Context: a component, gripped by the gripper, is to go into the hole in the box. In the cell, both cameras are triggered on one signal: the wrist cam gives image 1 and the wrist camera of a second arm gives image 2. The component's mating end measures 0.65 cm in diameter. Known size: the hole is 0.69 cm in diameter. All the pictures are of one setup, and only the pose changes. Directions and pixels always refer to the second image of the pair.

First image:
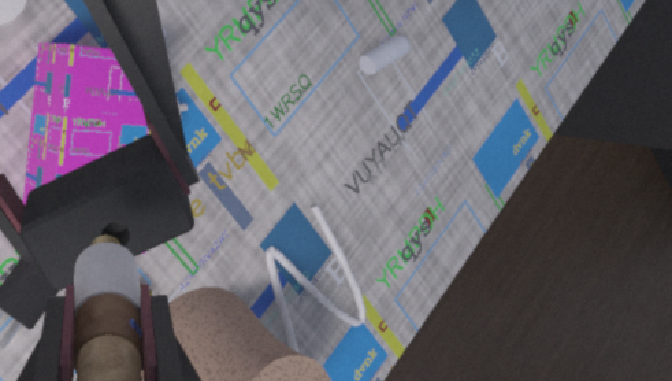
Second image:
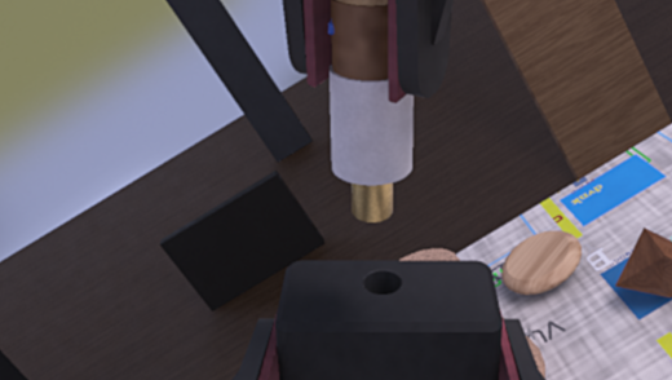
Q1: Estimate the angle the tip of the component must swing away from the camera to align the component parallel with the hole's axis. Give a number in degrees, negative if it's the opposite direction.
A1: 2

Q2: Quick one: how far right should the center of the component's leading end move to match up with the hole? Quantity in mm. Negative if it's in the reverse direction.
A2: 1.7

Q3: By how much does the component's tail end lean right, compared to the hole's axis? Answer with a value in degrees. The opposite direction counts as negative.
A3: 0

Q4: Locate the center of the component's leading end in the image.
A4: x=372, y=212

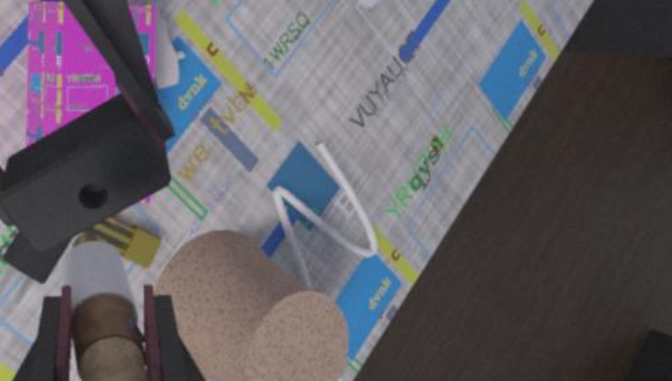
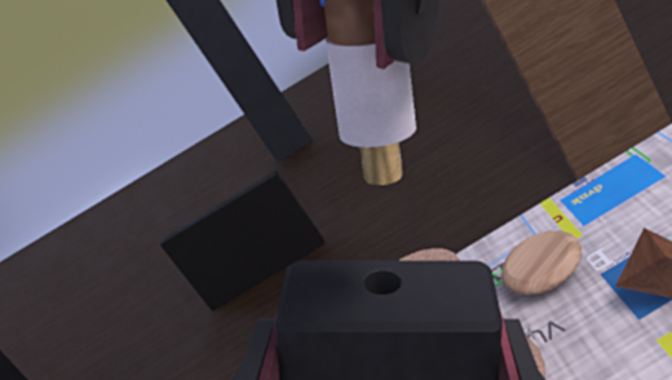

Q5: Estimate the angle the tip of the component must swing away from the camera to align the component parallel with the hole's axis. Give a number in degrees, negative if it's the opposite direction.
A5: 3

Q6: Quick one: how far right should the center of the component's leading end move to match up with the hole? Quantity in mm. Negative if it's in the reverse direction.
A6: -0.2

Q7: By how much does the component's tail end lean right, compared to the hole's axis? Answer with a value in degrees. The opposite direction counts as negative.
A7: -6

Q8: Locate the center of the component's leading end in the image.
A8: x=383, y=176

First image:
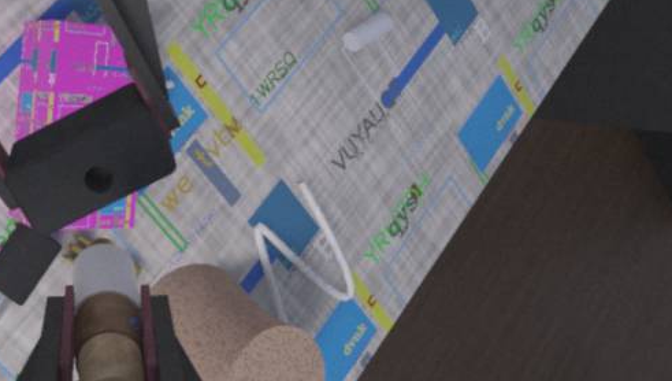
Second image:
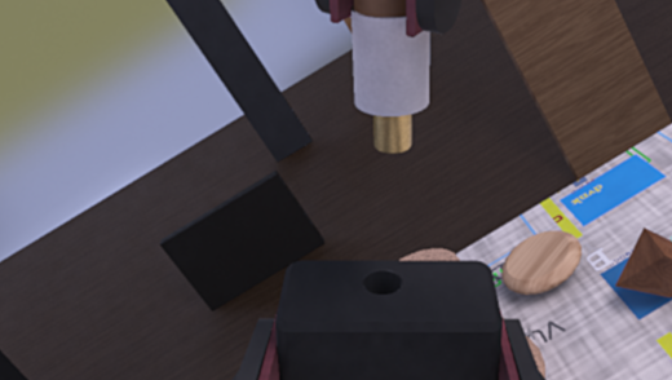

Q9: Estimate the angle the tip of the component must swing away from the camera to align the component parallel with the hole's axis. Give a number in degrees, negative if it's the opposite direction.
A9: 1

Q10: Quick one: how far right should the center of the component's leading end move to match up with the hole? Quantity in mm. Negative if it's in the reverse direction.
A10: -1.8

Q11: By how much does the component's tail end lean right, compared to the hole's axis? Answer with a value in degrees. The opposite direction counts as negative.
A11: -1

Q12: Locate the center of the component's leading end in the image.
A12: x=392, y=145

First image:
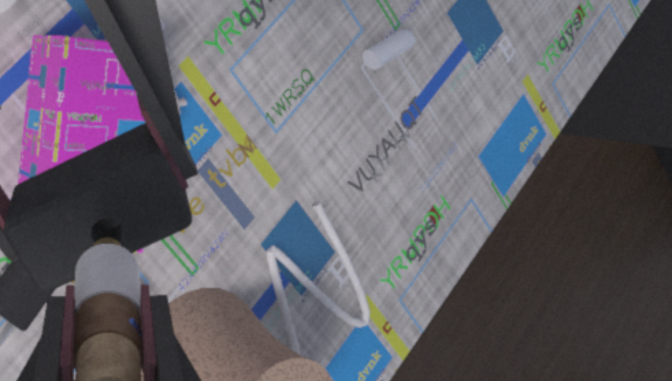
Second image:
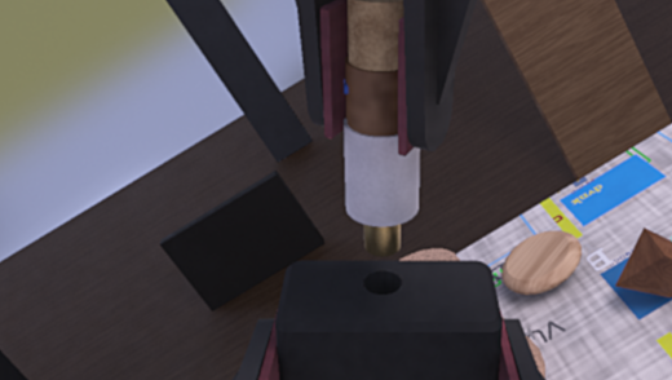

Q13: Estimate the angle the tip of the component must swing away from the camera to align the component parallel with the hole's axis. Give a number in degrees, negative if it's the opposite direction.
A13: 0

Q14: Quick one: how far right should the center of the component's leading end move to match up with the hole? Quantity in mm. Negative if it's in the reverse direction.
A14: 0.0

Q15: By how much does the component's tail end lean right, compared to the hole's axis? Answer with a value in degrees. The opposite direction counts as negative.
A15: 0

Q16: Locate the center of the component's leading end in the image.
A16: x=382, y=246
